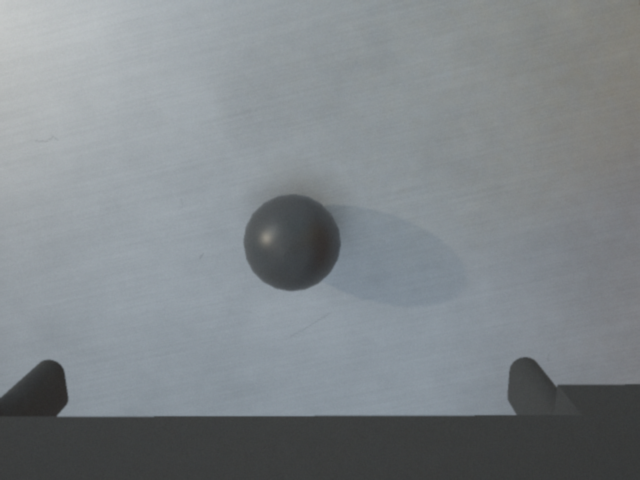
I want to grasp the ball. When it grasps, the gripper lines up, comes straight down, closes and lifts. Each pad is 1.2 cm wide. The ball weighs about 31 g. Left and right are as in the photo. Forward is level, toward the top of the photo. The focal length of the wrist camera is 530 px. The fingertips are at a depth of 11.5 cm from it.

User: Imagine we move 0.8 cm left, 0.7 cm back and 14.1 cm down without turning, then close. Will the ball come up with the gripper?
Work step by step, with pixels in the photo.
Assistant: Open fingertips: (194, 245) and (393, 244)
Their height above the table: 2.2 cm
Way in: clear.
The fingers overlap it by 2.4 cm from their tips.
Width at the pads: 4.5 cm
Once gripped, the pads press on it head-on.
Weight: about 31 g
Center of mass: (292, 242), 0.2 cm horizontally from the middle of where it's gripped
The pads can hold that.
Answer: Yes.

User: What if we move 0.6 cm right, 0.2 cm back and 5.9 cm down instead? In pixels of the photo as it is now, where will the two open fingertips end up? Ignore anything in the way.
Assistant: (173, 295) and (465, 293)

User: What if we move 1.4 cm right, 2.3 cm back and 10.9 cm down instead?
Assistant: (228, 300) and (451, 299)
